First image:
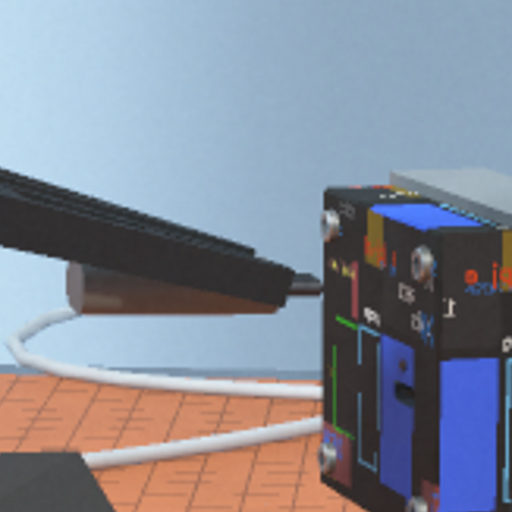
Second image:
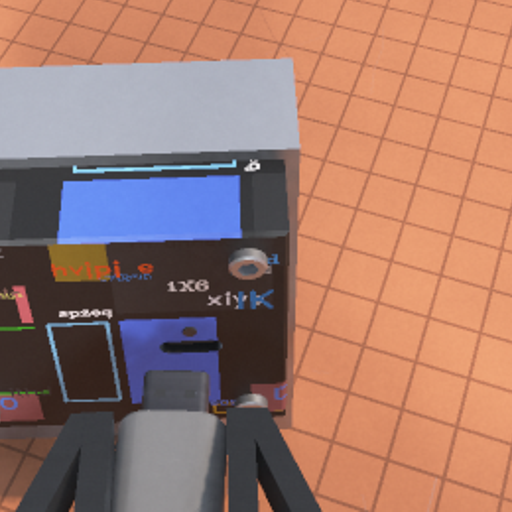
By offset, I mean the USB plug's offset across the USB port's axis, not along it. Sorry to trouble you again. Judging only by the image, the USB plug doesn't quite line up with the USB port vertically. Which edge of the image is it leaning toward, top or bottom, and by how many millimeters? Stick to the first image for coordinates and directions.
Top, 17 mm
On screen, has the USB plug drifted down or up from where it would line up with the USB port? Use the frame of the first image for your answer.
Up
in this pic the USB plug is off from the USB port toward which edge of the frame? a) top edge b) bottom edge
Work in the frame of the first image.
a
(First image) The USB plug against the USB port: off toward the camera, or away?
toward the camera
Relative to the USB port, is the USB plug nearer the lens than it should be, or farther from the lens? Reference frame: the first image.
Nearer
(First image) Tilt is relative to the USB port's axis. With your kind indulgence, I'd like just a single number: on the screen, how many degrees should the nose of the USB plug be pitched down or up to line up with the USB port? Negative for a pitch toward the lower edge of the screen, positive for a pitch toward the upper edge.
+2°
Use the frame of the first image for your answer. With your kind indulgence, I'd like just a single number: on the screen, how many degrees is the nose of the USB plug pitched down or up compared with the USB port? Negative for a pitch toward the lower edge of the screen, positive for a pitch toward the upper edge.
-2°
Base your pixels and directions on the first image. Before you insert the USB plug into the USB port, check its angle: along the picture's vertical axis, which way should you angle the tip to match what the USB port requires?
Up
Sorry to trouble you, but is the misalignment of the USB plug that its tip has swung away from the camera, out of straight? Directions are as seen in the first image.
No
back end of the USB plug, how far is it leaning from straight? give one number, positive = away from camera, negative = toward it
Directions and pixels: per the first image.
+3°
